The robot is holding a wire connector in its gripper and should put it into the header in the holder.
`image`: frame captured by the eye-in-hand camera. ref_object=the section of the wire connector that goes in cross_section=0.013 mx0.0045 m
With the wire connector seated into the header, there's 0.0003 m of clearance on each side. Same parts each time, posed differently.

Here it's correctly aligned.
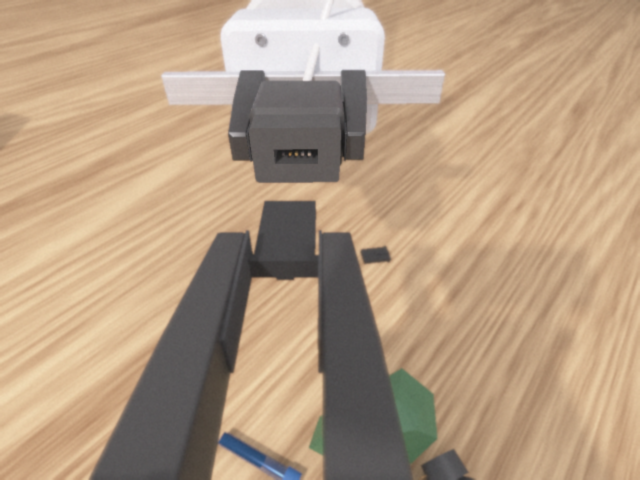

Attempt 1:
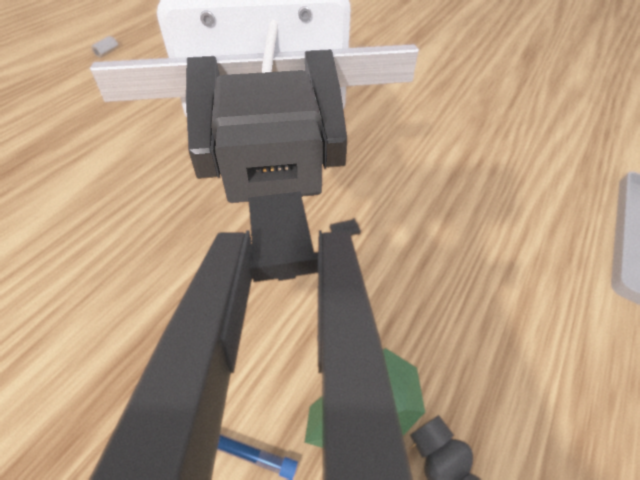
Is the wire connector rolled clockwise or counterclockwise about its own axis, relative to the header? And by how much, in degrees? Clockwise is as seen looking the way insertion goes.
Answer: 0 degrees
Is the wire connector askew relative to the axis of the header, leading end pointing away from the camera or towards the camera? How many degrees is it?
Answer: 0 degrees
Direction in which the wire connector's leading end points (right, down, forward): [-0.18, -0.73, 0.66]

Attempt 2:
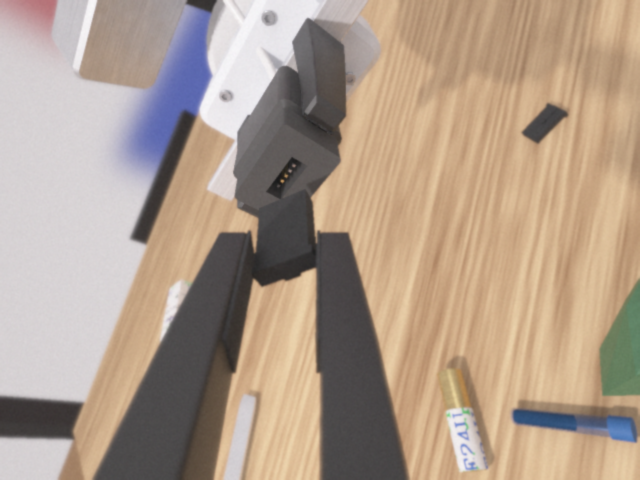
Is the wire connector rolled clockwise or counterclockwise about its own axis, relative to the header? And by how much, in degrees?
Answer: Clockwise, 30 degrees
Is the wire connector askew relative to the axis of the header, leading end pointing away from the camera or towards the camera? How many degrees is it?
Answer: 0 degrees
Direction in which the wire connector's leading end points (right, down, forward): [-0.06, -0.69, 0.73]

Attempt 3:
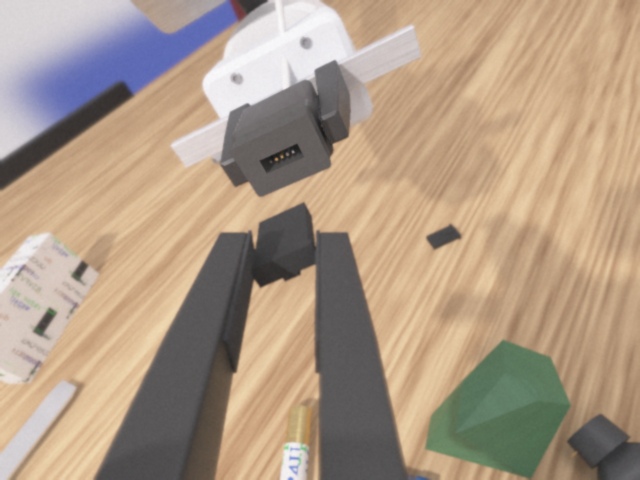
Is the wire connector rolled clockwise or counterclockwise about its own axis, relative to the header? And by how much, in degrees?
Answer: 0 degrees
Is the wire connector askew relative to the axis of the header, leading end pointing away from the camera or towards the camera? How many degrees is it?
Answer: Away, 7 degrees
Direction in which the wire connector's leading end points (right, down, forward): [-0.07, -0.49, 0.87]
